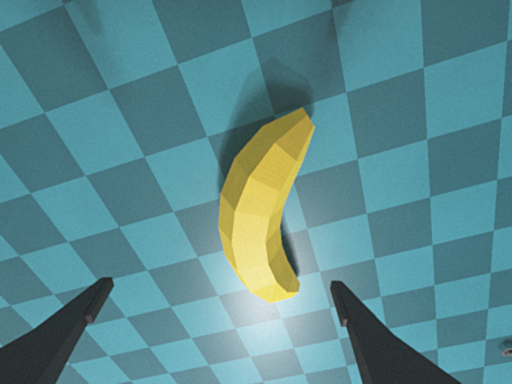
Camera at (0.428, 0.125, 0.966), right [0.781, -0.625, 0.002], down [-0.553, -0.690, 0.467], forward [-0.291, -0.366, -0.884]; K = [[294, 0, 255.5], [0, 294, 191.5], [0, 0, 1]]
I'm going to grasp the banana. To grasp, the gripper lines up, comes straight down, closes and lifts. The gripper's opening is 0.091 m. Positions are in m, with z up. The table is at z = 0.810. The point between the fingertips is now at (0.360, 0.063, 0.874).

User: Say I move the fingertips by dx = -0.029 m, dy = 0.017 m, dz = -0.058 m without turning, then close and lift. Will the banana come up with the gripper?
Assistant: No

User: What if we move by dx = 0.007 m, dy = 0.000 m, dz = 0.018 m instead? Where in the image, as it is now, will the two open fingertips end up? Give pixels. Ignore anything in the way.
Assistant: (105, 308) and (357, 311)

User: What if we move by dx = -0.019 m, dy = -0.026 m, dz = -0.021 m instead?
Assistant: (146, 295) and (317, 298)

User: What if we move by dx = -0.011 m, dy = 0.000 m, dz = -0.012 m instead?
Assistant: (109, 272) and (303, 275)

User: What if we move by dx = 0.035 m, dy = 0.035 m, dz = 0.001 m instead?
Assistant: (95, 174) and (362, 179)

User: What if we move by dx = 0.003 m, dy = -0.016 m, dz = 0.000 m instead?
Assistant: (146, 298) and (354, 301)

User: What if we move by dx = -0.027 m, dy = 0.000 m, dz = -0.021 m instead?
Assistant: (97, 275) and (276, 278)

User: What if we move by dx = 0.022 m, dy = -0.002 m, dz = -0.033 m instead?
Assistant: (173, 214) and (354, 217)

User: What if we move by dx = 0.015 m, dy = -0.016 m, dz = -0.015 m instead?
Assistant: (175, 262) and (368, 265)
